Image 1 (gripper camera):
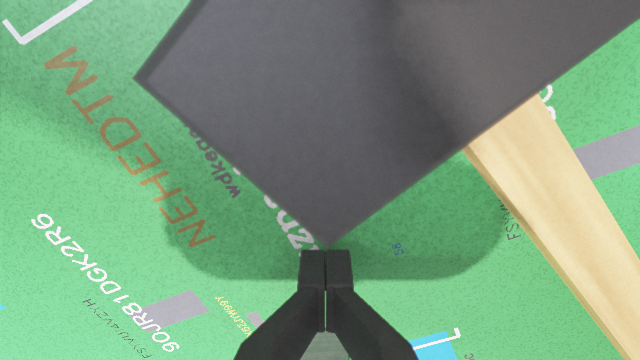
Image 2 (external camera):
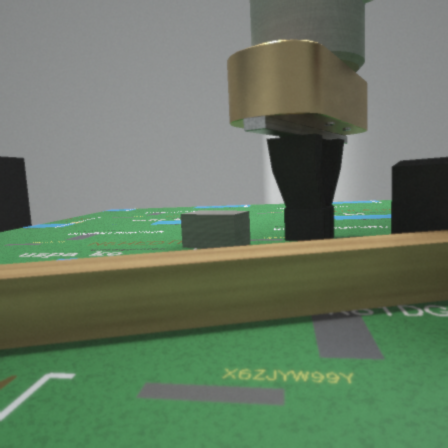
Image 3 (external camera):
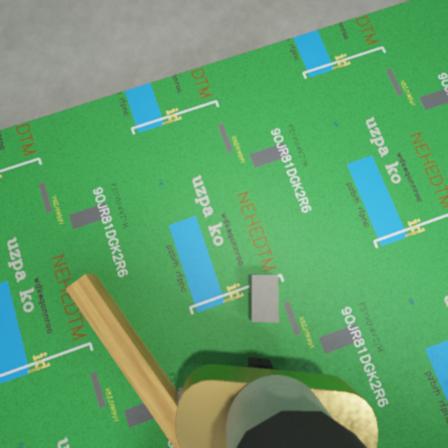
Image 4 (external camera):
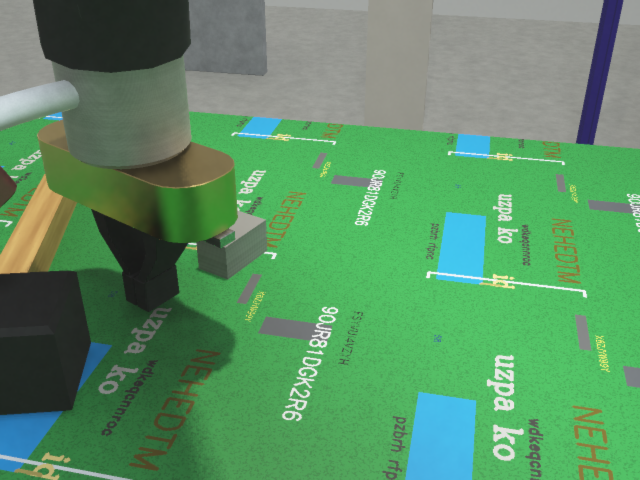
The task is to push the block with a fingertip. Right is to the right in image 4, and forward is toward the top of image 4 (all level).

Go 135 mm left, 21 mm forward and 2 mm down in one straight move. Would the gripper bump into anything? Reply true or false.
true
